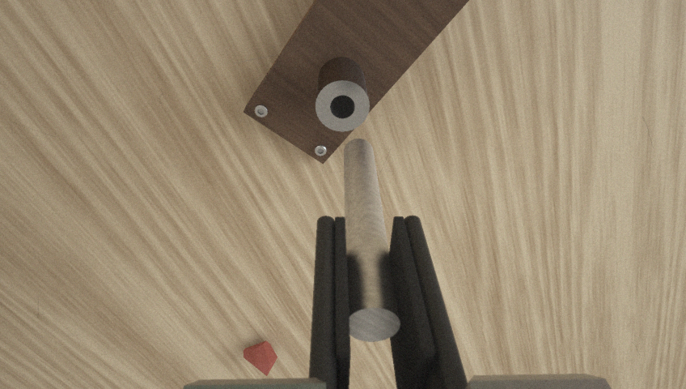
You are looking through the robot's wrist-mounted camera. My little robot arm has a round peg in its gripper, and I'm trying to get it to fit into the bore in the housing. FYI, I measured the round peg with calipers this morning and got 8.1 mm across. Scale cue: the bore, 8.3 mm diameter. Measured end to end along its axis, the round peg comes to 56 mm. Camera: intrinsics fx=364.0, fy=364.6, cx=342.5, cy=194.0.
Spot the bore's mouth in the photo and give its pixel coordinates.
[342, 107]
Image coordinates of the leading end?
[358, 151]
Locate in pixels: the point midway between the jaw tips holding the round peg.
[366, 258]
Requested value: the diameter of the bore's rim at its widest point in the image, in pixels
25
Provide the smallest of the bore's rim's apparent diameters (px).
23
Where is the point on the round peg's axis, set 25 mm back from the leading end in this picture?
[362, 205]
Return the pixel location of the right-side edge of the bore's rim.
[354, 106]
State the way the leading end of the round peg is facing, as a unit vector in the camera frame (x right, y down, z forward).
[0.00, -0.56, 0.83]
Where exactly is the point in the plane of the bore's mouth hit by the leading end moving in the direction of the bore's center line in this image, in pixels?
[353, 109]
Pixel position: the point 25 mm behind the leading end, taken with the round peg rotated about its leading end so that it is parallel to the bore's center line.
[364, 209]
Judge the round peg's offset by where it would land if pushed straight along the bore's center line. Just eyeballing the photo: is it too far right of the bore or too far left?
It's too far right.
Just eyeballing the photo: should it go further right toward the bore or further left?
It should go further left.
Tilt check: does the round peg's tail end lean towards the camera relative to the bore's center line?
Yes
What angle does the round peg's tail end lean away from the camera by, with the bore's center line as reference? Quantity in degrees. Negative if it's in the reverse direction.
-3
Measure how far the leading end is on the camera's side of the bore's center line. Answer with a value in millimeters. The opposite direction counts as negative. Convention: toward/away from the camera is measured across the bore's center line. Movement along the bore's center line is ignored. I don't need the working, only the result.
-1
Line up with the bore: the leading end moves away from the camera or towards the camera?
Towards
